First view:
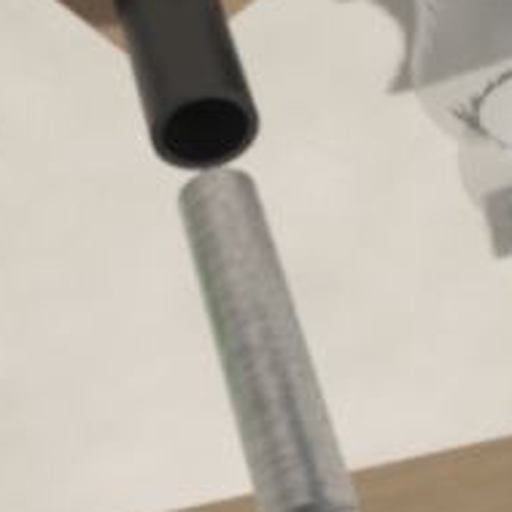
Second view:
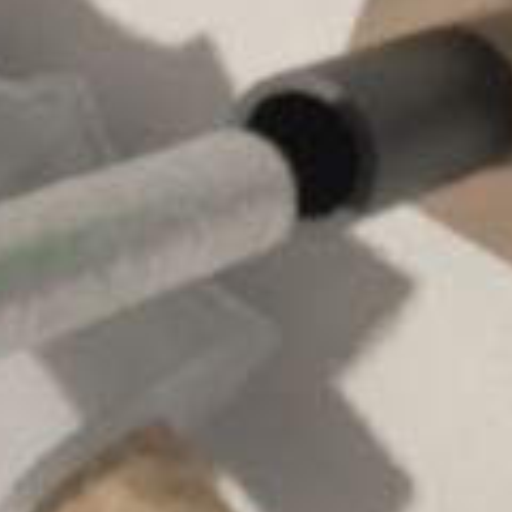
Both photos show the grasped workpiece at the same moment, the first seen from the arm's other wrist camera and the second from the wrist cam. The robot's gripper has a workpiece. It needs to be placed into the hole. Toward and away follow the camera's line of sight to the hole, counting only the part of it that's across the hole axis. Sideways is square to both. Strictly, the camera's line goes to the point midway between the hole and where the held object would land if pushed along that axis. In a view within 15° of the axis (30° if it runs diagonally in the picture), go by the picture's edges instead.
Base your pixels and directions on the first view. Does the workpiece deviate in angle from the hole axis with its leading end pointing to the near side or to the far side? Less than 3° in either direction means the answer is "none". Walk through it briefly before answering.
Leading end at (215, 191)
30 mm back along its center line: (275, 396)
If it were straight, that would be at (275, 396)
The difference has a component of 0.0 px to the far side
At about 5.51 px/mm, that's 0.0 / 5.51 = 0.0 mm
Its rear end leans asin(0.0 / 30) = 0° that way
Final answer: none
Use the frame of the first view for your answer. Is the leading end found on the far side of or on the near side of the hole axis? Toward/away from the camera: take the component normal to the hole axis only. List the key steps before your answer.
The first view: leading end at (215, 191), hole at (205, 130)
The second view: leading end at (245, 189), hole at (299, 154)
Let g be the gap along the axis, d the offset away from the first view's camera, and s the offset to the right in the first view
s ≈ -0.9 mm
In the first view it looks 7.0 mm out along the axis: 0.7 g + 0.71 d = 7.0
In the second view it looks 1.1 mm across the axis (down is positive): -0.97 d + 0.26 s = 1.1
Solving: g = 11.4 mm, d = -1.4 mm
Final answer: near side
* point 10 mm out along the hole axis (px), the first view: (222, 188)
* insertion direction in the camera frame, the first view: [-0.28, -0.75, 0.60]
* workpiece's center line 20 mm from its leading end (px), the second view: (102, 242)
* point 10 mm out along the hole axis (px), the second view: (236, 176)
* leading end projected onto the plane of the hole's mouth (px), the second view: (317, 163)
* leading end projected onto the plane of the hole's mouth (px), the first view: (196, 124)
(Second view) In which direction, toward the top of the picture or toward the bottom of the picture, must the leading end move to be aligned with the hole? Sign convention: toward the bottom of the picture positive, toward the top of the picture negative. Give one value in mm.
-1.1
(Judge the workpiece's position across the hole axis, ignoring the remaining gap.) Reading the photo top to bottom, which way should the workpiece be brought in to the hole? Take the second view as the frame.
Toward the top
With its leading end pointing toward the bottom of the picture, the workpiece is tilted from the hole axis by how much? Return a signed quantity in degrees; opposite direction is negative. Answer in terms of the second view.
0
